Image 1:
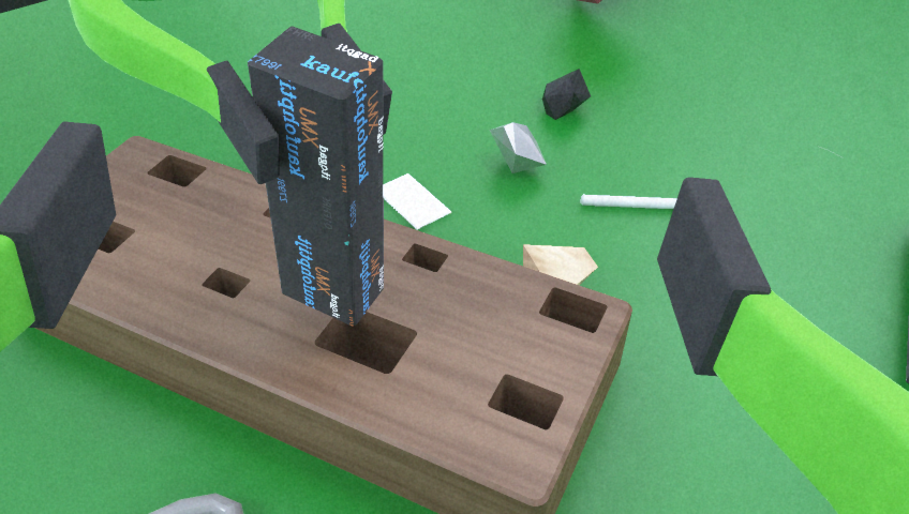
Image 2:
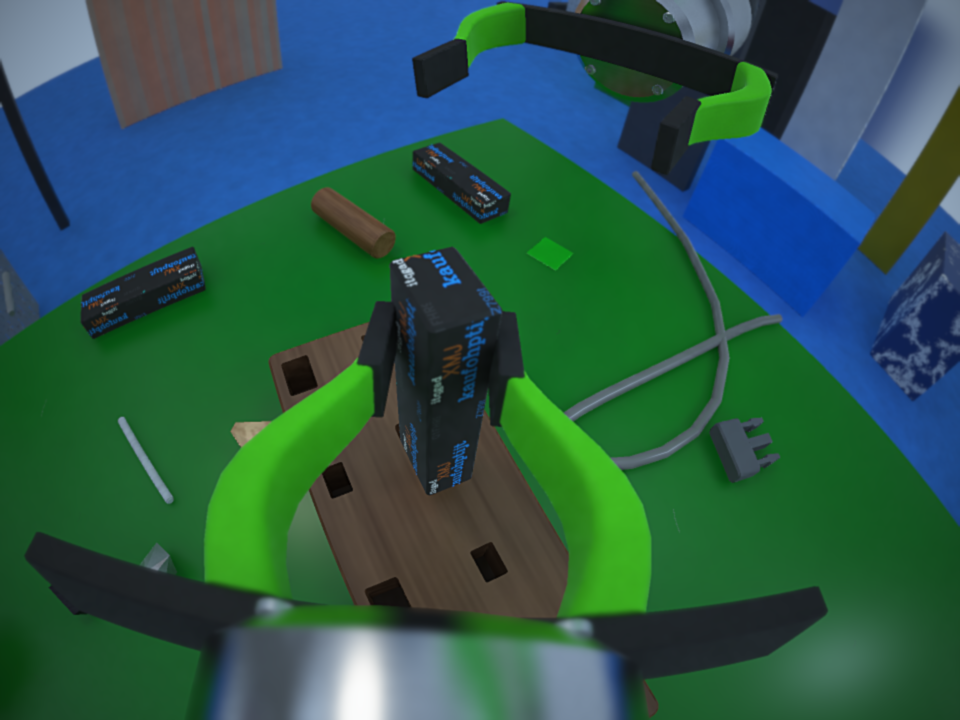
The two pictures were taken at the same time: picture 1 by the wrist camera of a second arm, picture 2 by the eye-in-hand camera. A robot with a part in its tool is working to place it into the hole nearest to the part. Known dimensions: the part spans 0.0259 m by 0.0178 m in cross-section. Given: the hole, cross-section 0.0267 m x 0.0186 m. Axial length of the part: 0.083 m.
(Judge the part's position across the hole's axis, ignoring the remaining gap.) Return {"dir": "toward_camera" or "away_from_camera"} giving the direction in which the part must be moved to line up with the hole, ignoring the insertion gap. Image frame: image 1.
{"dir": "toward_camera"}
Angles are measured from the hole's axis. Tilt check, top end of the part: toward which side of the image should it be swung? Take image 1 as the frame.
Left
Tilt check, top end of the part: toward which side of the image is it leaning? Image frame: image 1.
Right
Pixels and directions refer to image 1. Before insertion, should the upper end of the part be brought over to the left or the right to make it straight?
left
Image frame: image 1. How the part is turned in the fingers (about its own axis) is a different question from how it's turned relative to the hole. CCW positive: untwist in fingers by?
-28°
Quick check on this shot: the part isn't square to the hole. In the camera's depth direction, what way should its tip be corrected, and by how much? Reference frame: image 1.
Toward the camera, 4°
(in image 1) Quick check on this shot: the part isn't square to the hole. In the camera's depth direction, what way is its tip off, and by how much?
Away from the camera, 4°
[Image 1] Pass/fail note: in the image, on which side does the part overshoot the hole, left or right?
Left
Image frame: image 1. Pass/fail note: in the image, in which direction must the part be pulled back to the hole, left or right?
Right
